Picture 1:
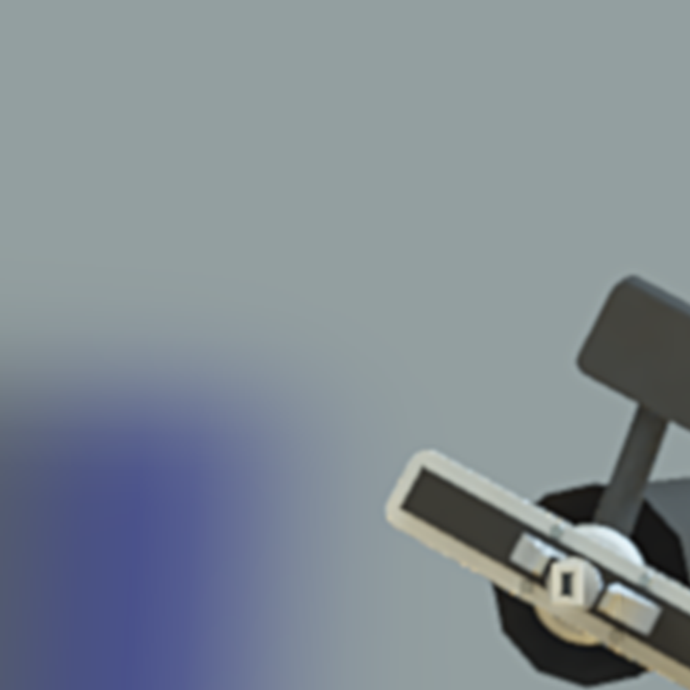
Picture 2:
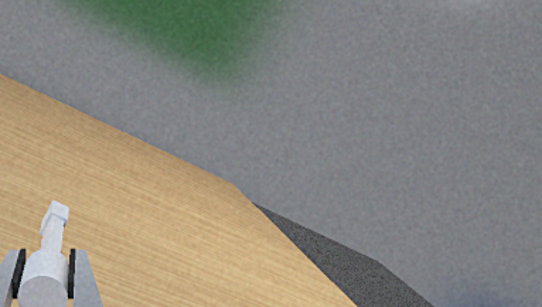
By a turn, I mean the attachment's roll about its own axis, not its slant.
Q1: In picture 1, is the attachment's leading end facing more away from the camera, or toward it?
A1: toward
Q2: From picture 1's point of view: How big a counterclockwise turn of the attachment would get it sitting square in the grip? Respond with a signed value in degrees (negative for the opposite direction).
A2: -27
